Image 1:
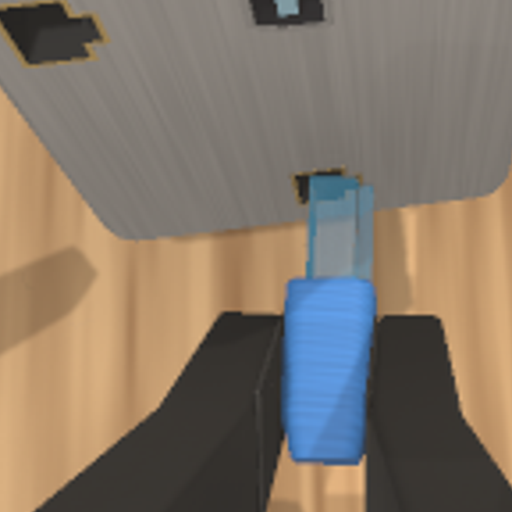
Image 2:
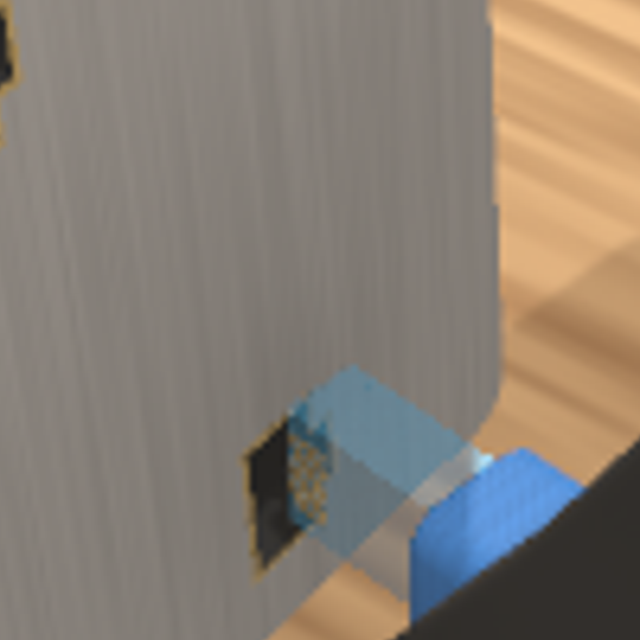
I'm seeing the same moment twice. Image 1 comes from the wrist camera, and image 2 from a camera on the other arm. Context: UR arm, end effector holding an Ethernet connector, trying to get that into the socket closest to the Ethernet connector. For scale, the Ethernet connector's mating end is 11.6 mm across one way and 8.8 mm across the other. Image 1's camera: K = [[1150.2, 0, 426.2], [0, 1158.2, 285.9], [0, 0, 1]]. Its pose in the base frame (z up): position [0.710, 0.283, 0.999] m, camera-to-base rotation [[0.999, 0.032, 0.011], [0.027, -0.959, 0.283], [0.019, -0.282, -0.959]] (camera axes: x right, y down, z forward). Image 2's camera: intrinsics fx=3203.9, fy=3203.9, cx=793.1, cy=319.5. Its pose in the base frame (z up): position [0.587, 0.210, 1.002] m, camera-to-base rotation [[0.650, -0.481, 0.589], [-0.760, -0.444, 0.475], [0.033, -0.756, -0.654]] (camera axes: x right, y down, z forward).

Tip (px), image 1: (336, 188)
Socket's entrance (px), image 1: (320, 187)
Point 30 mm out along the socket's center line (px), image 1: (345, 382)
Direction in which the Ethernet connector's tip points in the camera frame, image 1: [0.02, -0.97, 0.23]
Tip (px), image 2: (320, 442)
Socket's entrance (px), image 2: (282, 487)
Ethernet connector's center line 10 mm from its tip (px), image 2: (418, 510)
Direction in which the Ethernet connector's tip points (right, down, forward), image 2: [-0.77, -0.47, 0.44]
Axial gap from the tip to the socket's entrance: 0.21 cm
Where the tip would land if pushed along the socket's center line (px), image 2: (297, 431)
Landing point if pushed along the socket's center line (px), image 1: (334, 175)
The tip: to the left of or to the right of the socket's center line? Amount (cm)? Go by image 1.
0.22 cm right
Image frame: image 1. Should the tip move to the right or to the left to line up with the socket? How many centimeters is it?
0.22 cm left
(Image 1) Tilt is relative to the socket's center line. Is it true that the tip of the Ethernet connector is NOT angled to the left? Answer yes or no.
yes
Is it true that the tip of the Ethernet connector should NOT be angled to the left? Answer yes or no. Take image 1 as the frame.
no
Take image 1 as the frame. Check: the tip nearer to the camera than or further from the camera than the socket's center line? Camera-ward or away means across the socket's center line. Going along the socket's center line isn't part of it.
Nearer
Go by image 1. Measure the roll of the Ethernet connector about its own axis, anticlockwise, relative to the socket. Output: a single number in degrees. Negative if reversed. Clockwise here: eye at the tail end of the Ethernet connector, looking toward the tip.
0.7
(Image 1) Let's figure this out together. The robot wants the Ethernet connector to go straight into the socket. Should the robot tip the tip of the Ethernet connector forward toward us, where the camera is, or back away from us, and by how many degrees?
Back away from us, 3.0 degrees.
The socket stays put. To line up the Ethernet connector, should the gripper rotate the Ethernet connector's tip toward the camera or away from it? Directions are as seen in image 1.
Rotate the tip 3.0° away from the camera.
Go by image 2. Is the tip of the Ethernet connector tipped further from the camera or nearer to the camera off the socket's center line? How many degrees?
3.4° further
